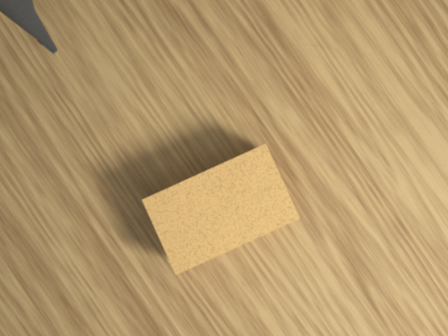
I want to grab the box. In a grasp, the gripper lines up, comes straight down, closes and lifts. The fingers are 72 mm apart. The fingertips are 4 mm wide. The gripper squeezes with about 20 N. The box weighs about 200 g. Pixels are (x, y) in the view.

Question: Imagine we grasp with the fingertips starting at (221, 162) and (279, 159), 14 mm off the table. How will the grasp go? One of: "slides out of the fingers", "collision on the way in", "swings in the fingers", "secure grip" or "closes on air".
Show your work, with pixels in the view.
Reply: Way in: a finger hits the box at (222, 163).
Answer: collision on the way in
